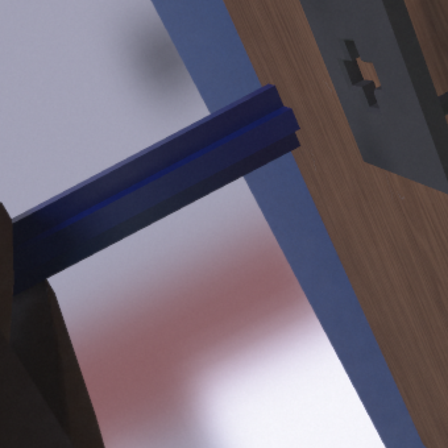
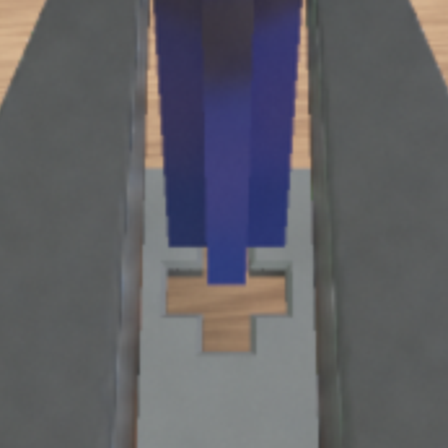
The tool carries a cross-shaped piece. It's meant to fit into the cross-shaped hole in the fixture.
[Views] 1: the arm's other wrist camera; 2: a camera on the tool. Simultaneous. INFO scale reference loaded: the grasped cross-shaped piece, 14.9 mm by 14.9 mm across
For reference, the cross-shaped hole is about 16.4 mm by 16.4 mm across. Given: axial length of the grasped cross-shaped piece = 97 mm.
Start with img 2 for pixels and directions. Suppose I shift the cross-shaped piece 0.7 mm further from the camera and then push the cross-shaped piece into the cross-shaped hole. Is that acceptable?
Not yet. That move goes the wrong way. Shift the cross-shaped piece 0.7 mm nearer to the camera. Then slide it straight in.
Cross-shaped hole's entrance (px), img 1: (359, 76)
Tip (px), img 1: (284, 114)
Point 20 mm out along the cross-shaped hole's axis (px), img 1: (279, 118)
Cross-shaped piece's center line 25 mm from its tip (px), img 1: (184, 167)
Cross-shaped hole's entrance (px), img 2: (226, 289)
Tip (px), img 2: (226, 228)
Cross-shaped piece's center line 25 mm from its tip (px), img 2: (227, 140)
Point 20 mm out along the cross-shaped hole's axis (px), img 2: (226, 228)
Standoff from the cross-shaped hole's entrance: 18.4 mm
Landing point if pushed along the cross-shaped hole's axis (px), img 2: (226, 284)
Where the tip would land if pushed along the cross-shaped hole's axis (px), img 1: (358, 76)
